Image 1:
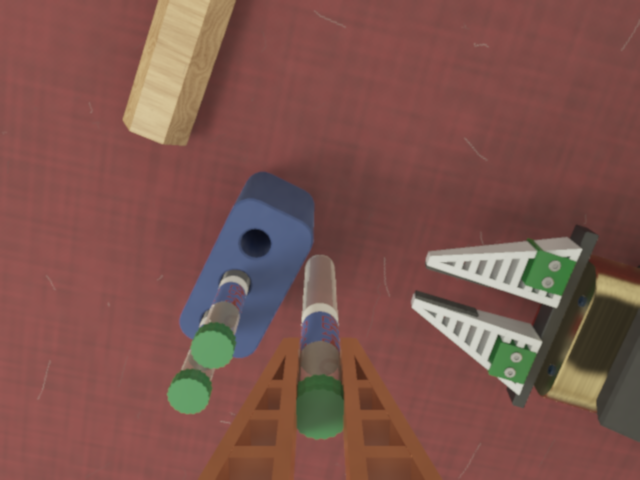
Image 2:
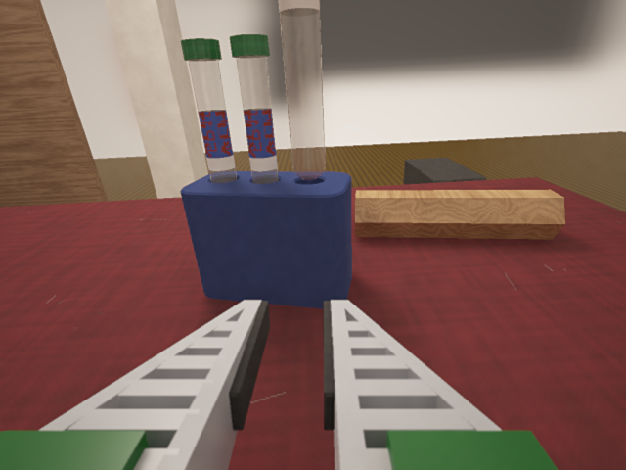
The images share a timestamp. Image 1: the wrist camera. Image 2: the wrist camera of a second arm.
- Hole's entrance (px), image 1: [255, 244]
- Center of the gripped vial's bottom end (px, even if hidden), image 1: [320, 264]
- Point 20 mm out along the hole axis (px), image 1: [250, 260]
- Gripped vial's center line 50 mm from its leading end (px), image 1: [320, 317]
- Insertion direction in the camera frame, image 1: [0.00, -0.33, 0.95]
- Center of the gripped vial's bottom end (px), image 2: [309, 179]
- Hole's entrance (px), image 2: [309, 179]
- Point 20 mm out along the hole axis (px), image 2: [307, 134]
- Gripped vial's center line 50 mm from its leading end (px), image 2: [299, 17]
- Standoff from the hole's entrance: 7.8 mm
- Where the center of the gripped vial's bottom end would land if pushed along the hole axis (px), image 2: [311, 200]
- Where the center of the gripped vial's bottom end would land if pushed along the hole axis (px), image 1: [320, 257]
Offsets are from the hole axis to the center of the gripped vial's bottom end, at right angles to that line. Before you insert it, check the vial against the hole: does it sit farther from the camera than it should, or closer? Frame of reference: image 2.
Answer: Closer
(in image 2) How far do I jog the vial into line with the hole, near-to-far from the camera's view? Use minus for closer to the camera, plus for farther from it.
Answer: +28.6 mm
